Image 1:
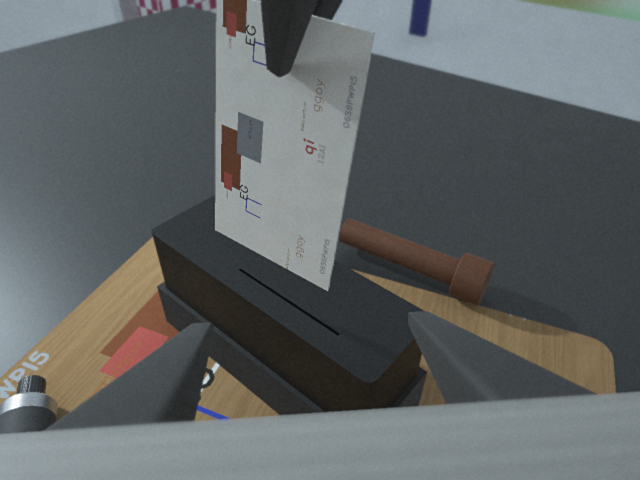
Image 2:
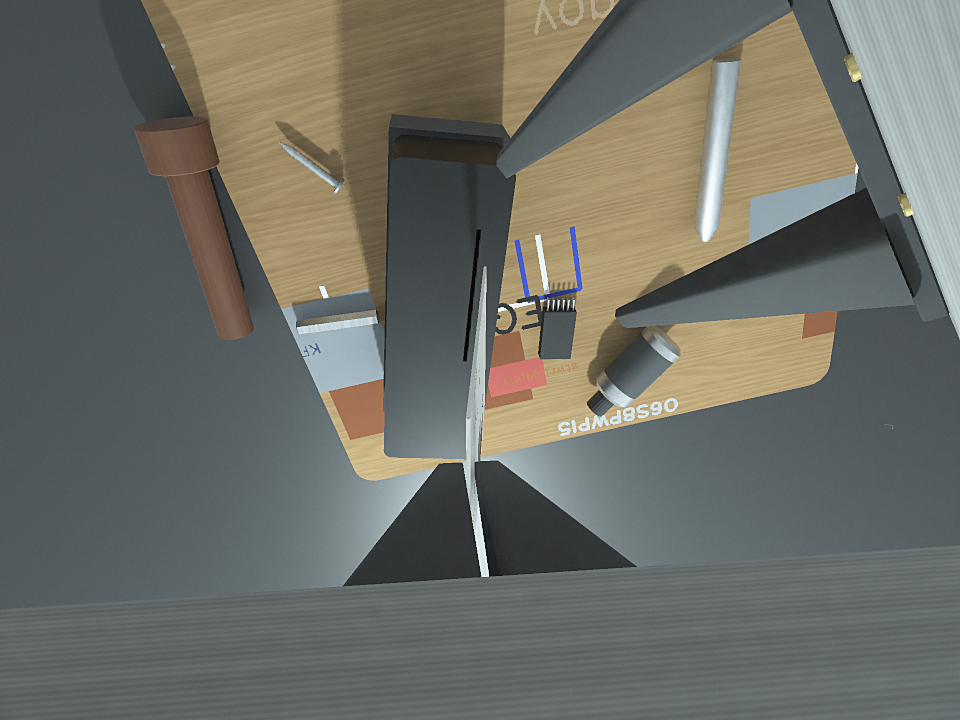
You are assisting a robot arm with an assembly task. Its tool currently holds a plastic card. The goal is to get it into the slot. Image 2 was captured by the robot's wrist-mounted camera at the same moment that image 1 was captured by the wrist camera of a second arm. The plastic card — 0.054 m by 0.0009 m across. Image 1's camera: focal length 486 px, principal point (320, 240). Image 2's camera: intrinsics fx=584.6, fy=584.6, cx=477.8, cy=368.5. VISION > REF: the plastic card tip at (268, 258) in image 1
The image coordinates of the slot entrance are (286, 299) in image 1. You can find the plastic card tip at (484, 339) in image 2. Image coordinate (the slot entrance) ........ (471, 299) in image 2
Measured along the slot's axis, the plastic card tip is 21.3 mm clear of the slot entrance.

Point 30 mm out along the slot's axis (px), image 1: (283, 241)
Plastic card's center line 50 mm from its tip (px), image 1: (279, 132)
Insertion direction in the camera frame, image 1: [-0.01, 0.77, 0.63]
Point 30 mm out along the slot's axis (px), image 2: (478, 339)
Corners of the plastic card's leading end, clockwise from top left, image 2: (483, 270), (486, 270), (484, 400), (482, 400)
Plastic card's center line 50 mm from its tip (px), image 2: (476, 423)
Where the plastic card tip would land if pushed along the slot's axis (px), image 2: (479, 311)
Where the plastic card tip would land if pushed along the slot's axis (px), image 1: (271, 298)
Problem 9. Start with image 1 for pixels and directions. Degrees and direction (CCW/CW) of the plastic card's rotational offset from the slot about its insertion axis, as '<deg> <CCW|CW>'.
6 CCW
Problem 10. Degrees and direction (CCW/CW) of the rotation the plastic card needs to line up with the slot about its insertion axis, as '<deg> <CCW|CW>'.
6 CW
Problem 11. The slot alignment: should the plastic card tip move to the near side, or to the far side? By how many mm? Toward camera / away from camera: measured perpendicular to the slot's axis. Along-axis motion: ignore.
Near side, 1 mm
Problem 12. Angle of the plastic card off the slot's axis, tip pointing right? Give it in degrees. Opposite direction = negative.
-7
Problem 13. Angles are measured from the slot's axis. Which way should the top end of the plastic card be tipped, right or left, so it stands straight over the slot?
It should be tipped left.
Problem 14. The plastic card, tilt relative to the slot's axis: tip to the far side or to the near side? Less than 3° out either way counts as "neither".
Near side
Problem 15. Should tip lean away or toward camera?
away
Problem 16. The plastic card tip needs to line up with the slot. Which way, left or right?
Right
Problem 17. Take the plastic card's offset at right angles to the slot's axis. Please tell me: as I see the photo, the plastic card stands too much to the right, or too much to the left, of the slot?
Too much to the left
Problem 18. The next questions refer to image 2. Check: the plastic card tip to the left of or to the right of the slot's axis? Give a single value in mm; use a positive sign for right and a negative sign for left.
2
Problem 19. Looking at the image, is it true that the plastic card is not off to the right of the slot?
No
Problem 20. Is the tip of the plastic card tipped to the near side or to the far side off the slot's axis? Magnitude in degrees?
Far side, 4°
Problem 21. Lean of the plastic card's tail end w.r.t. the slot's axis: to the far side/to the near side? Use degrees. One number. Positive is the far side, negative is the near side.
-4
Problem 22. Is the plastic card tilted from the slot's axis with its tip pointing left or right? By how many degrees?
Right, 7°
